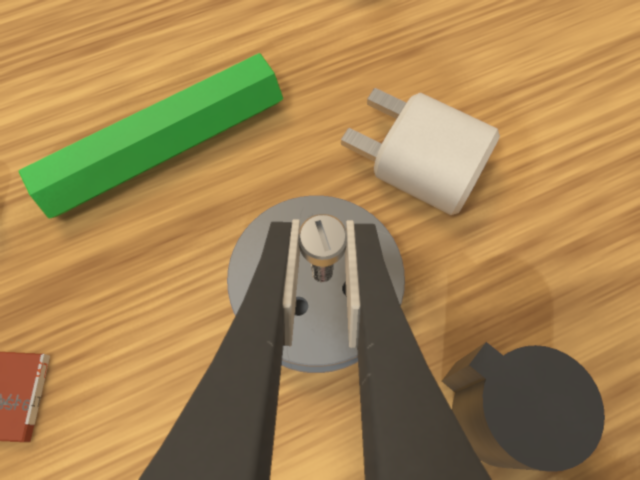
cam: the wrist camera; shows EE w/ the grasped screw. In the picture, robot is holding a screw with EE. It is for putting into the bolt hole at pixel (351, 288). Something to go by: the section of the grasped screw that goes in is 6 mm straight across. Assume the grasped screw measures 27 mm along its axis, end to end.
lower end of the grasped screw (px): (322, 272)
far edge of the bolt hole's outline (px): (352, 279)
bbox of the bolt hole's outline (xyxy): [341, 279, 361, 298]
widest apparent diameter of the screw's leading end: 21 px
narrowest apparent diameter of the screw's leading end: 20 px
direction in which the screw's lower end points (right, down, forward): [0.00, 0.37, 0.93]
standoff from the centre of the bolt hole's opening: 38 mm
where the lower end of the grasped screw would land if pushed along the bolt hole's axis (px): (321, 307)

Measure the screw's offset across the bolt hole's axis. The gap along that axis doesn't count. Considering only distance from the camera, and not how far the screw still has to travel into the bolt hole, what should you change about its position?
Move it farther from the camera

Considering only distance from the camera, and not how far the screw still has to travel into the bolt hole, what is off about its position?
It is too close to the camera
